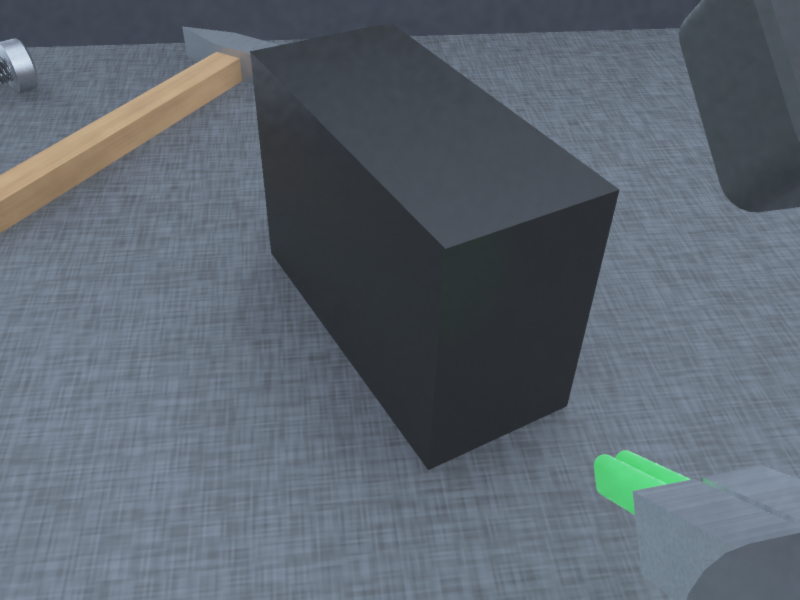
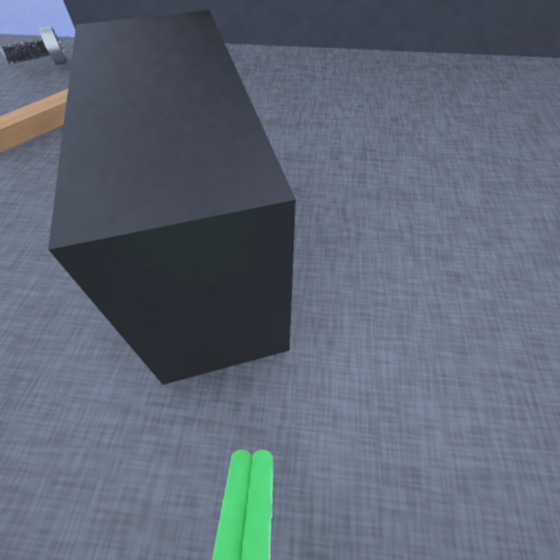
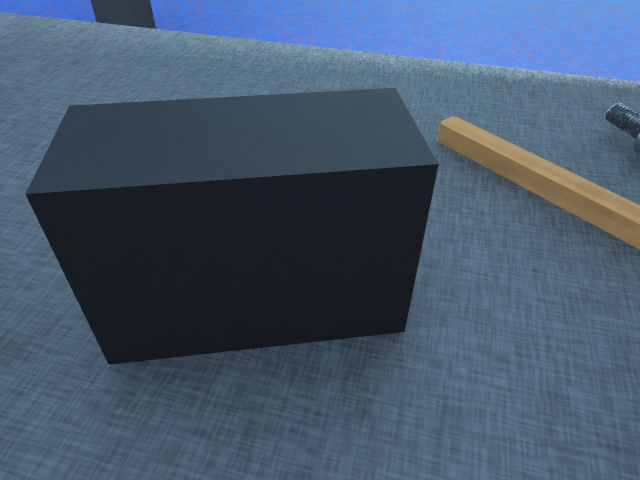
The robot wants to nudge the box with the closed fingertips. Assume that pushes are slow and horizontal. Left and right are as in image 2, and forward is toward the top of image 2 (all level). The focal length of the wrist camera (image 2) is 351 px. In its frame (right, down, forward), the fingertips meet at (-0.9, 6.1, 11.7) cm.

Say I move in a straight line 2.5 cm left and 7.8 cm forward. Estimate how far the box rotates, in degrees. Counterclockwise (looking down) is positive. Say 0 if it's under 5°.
0

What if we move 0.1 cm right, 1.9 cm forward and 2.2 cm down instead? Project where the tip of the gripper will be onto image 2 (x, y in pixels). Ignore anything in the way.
(261, 418)
